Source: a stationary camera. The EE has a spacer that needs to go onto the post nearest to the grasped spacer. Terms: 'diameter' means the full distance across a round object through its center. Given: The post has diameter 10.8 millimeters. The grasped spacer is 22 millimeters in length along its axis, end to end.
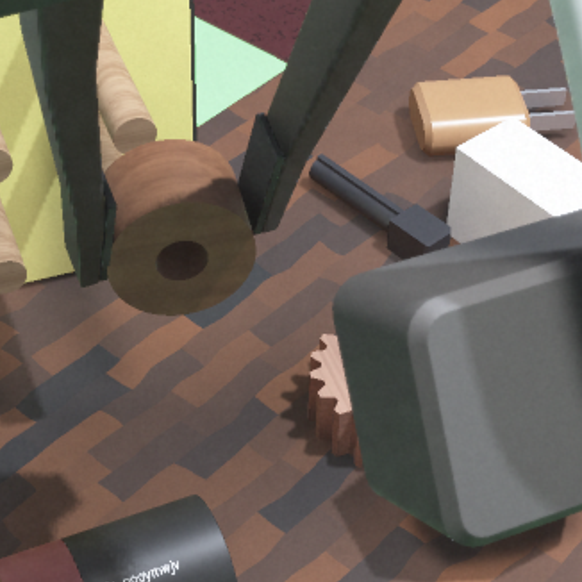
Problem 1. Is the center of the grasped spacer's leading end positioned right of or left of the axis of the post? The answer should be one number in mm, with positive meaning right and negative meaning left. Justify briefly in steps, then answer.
Leading end at (165, 196), post at (135, 136)
Gap along the axis ≈ 22.9 mm
Pushed straight on, it lands at (137, 136)
Its miss has a component of 1.6 px right
Scale that way ≈ 4.24 px/mm
Offset = 1.6 / 4.24 = 0.4 mm
Answer: +0.4
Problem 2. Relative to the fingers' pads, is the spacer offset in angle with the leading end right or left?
right
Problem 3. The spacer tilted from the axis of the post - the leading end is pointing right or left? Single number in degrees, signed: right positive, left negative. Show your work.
Leading end at (165, 196)
20 mm back along its center line: (180, 254)
If it were straight, that would be at (192, 252)
The difference has a component of 11.8 px left
At about 4.6 px/mm, that's 11.8 / 4.6 = 2.6 mm
Its back end leans asin(2.6 / 20) = 7° that way, so its leading end points right
Answer: +7
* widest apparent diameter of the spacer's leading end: 145 px
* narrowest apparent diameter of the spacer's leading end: 110 px
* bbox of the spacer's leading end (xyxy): [93, 138, 236, 250]
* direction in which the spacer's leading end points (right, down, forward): [-0.18, -0.70, 0.70]
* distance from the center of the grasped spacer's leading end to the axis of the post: 0.4 mm
